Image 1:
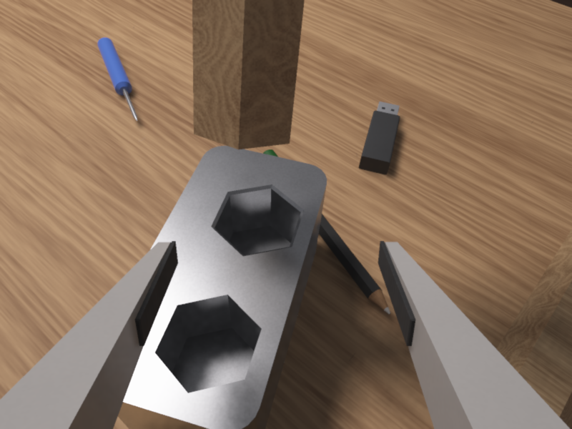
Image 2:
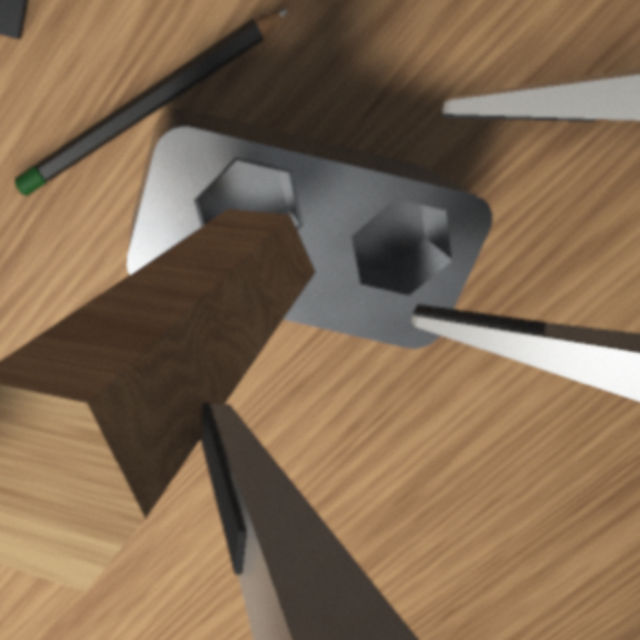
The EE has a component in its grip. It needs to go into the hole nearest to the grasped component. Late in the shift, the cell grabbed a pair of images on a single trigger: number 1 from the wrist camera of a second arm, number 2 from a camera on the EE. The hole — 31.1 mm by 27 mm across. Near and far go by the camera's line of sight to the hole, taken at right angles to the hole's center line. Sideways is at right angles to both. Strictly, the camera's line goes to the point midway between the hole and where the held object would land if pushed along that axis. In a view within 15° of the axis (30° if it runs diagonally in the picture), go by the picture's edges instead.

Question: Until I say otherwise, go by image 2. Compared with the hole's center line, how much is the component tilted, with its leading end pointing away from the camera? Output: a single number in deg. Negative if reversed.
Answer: 12
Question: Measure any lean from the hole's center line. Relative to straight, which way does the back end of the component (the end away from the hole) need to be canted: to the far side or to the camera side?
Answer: Far side
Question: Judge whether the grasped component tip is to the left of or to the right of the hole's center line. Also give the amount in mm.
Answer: Left, 4 mm
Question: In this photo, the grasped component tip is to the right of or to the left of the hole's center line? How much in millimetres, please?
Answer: Left, 4 mm
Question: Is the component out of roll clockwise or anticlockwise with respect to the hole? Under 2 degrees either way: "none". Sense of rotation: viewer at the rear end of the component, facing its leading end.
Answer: Anticlockwise
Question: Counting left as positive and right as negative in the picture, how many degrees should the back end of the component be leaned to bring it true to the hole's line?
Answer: -17°
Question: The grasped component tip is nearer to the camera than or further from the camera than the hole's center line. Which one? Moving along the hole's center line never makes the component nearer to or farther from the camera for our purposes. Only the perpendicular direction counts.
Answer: Further
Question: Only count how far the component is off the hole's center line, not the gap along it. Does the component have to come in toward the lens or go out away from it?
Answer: in
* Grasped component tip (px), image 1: (244, 129)
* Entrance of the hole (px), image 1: (258, 218)
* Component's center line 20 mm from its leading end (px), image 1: (248, 58)
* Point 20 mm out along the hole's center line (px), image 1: (257, 179)
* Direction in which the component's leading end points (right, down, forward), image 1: [-0.09, 0.86, 0.51]
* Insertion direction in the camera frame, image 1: [-0.04, 0.62, 0.78]
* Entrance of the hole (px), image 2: (248, 212)
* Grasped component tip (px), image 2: (253, 264)
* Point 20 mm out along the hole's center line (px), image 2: (257, 230)
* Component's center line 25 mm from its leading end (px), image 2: (226, 291)
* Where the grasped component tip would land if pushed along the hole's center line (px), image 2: (238, 225)
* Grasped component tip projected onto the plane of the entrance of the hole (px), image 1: (248, 211)
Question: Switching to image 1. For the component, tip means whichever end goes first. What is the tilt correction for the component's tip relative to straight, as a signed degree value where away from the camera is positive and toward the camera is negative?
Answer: +20°
